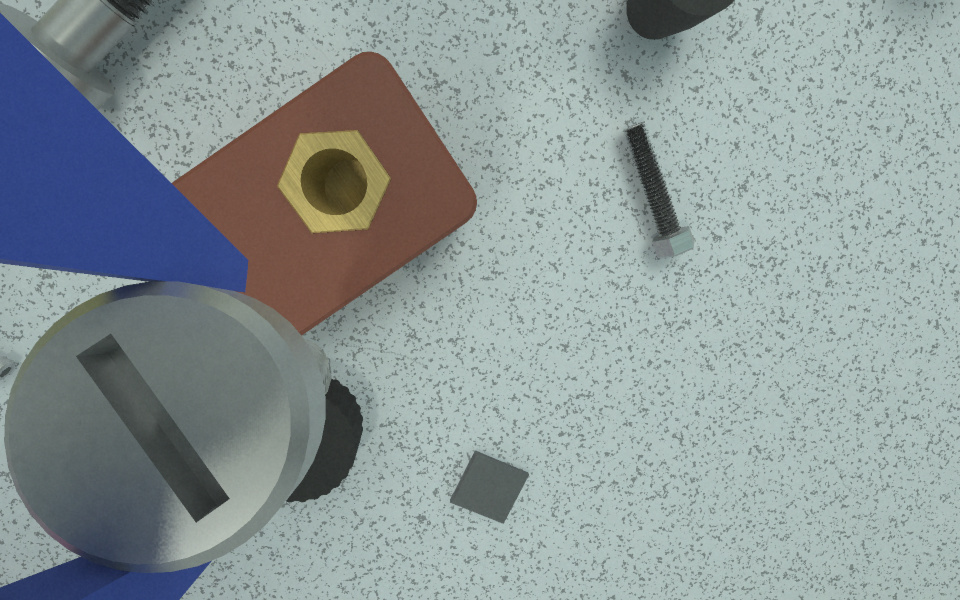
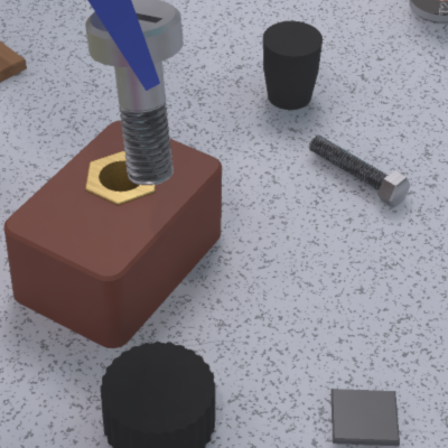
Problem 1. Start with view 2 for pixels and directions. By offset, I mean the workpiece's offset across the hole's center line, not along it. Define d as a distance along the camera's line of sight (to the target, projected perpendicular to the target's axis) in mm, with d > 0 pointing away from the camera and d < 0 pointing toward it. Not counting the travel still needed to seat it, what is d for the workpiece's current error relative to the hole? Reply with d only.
-40.4
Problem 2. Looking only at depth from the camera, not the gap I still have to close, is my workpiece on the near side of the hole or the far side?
It's on the near side.
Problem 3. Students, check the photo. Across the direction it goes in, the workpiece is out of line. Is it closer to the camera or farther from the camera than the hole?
Closer
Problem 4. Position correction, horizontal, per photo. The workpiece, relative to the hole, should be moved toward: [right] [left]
Left
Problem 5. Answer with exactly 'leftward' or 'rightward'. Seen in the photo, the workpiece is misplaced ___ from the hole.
rightward
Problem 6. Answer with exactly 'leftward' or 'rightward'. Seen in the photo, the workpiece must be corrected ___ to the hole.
leftward
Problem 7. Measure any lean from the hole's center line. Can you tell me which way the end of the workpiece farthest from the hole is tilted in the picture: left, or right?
Left
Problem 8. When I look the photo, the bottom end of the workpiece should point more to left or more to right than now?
left
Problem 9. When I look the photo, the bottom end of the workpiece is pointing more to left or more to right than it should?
right
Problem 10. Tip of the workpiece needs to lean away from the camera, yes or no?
Yes
